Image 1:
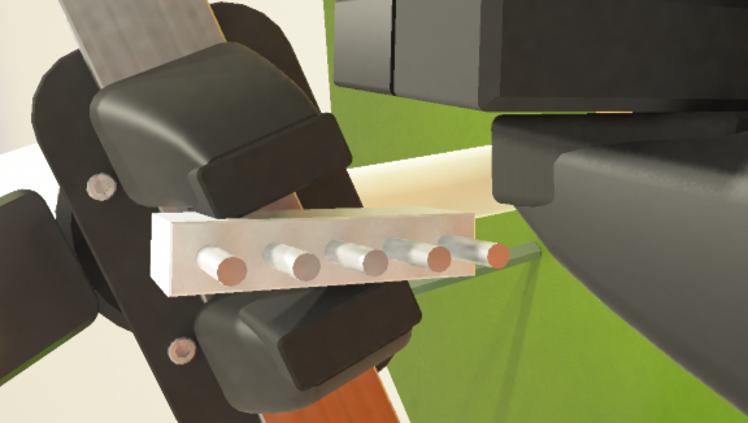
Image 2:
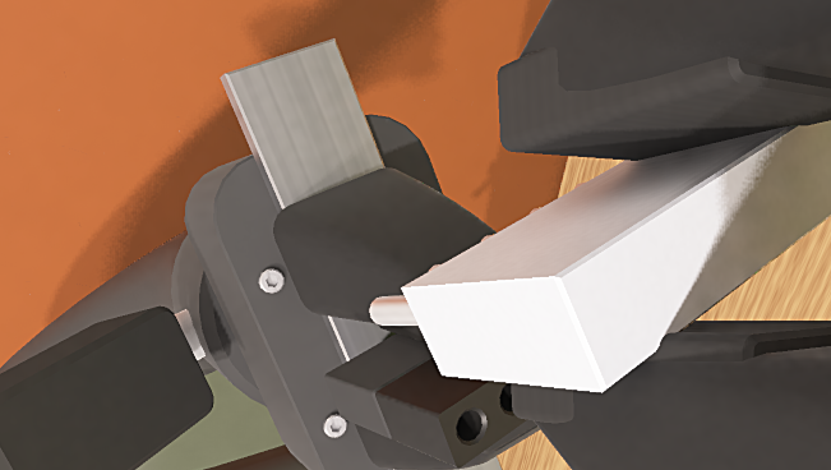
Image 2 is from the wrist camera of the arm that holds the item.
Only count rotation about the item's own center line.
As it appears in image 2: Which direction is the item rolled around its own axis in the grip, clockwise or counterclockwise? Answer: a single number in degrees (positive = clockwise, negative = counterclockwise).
-25
